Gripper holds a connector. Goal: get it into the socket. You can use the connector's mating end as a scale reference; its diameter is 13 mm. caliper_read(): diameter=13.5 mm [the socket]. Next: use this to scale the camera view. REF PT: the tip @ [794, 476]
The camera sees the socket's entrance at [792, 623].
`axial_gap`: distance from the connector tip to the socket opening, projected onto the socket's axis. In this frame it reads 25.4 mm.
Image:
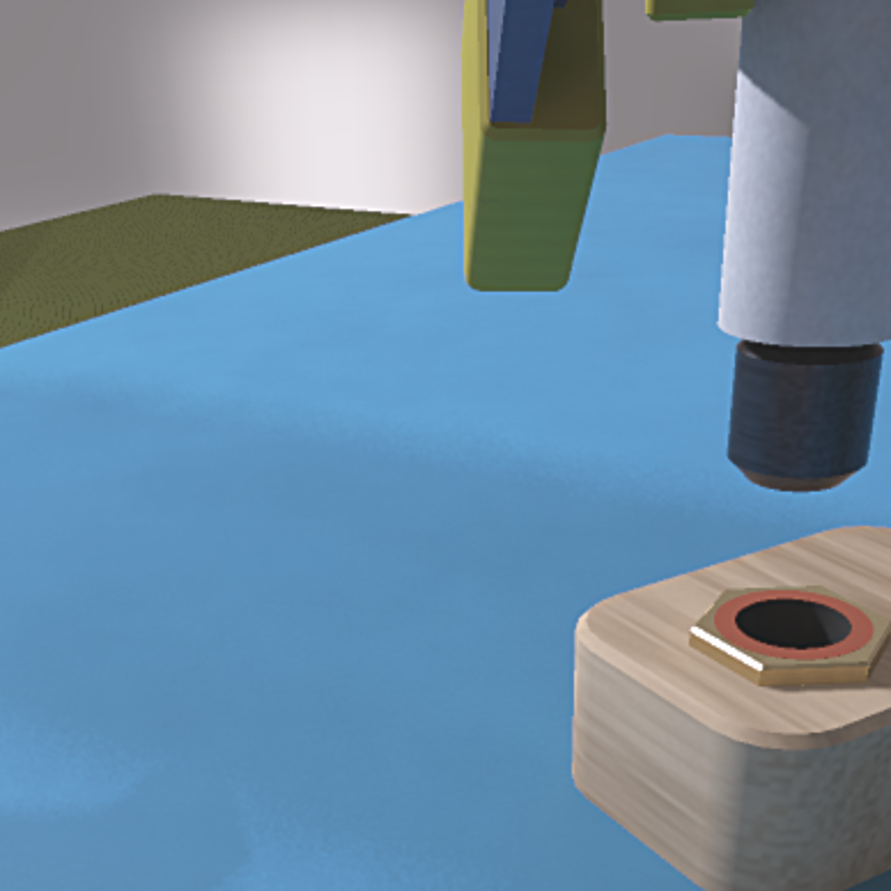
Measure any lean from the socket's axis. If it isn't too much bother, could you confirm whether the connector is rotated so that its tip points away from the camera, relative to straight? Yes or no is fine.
No
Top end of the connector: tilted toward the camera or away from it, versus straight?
Away
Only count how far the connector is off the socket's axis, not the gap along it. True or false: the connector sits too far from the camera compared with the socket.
False
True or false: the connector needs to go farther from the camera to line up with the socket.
True
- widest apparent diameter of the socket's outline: 117 px
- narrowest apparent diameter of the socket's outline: 50 px
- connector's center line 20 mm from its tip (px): [819, 254]
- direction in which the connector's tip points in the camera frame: [0.03, 0.85, 0.52]
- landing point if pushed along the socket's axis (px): [767, 706]
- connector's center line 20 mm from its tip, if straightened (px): [820, 255]
